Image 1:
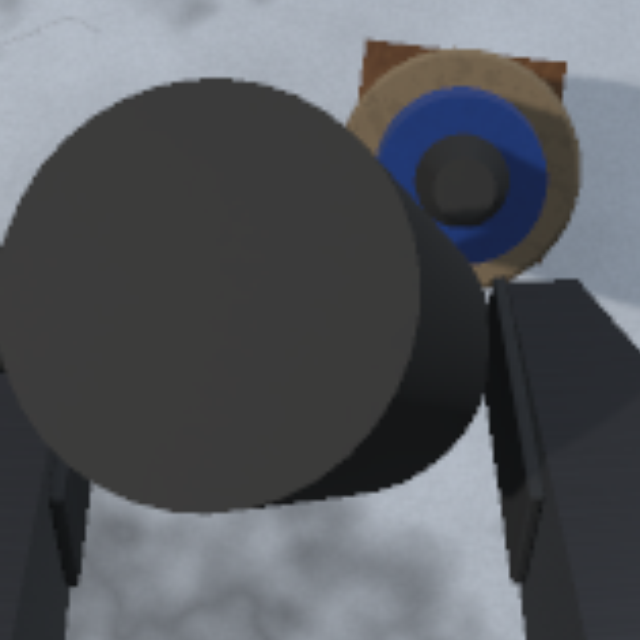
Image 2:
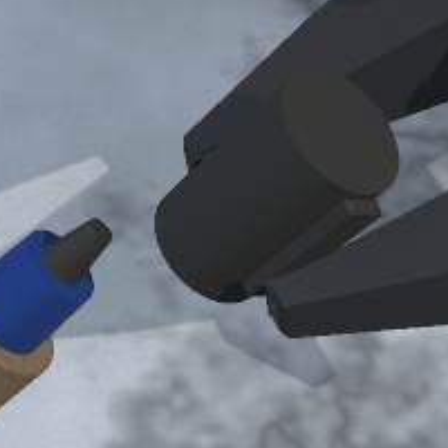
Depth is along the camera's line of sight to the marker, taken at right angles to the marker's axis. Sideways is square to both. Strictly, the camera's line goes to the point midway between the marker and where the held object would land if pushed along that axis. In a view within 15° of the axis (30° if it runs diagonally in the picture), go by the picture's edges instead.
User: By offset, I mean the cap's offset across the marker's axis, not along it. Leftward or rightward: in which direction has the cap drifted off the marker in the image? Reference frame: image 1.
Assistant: Leftward
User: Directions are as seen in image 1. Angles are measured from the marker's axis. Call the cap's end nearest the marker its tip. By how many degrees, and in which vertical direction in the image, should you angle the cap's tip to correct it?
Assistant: 14.5° up
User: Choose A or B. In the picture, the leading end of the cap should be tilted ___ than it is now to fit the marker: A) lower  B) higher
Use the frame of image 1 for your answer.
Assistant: B
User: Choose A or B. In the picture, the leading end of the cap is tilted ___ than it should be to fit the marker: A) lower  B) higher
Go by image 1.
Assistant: A
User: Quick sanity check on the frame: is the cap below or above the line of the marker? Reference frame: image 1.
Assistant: Below
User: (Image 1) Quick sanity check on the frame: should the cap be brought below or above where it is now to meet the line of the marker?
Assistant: Above
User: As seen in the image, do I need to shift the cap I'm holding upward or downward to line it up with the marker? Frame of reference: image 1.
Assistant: upward
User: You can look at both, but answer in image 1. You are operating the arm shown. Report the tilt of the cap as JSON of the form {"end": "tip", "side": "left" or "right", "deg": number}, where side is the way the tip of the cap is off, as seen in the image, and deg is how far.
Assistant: {"end": "tip", "side": "right", "deg": 8.2}
